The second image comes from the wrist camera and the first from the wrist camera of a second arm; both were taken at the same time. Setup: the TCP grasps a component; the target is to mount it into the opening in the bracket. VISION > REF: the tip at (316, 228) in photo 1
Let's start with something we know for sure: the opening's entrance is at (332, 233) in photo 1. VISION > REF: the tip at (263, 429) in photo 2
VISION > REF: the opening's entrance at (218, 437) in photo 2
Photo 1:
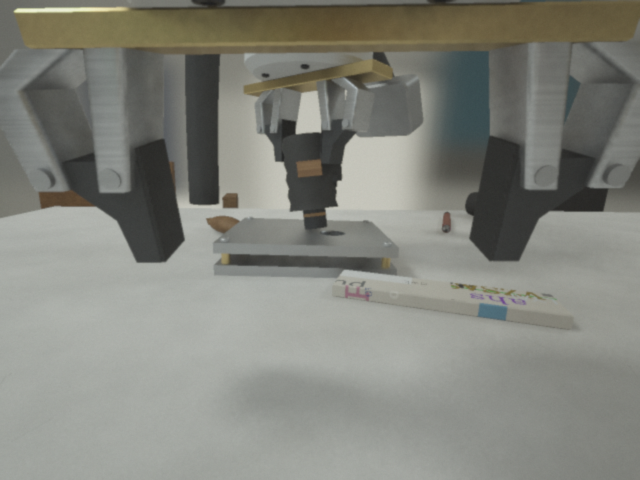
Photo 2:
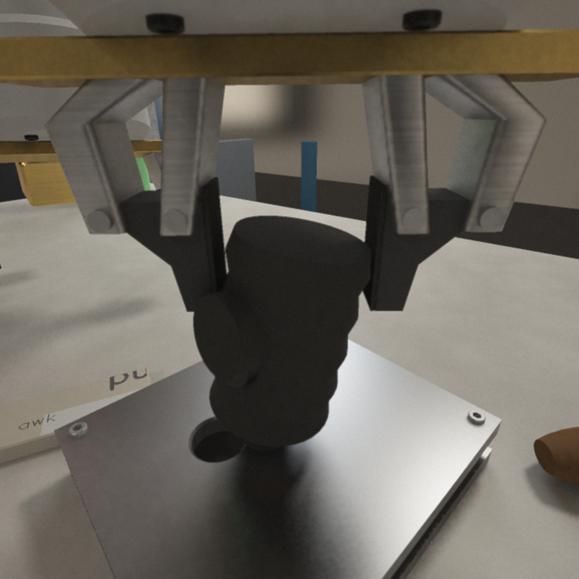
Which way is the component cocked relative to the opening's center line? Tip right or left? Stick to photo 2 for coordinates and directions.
left
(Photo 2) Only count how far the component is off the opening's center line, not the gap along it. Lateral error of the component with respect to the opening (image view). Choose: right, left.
Right
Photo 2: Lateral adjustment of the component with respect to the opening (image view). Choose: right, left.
Left
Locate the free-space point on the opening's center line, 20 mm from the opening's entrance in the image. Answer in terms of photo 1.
(333, 202)
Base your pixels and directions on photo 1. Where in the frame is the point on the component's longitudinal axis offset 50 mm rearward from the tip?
(307, 153)
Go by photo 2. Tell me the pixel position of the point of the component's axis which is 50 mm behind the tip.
(294, 276)
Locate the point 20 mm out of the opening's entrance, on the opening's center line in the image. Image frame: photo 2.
(211, 383)
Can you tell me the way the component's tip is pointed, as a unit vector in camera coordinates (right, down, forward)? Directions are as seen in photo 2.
[-0.18, 0.89, 0.43]
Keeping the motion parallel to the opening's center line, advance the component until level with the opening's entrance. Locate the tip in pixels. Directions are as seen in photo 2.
(263, 433)
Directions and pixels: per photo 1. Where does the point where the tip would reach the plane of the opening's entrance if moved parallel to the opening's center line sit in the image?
(316, 230)
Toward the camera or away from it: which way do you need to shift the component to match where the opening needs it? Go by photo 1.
Toward
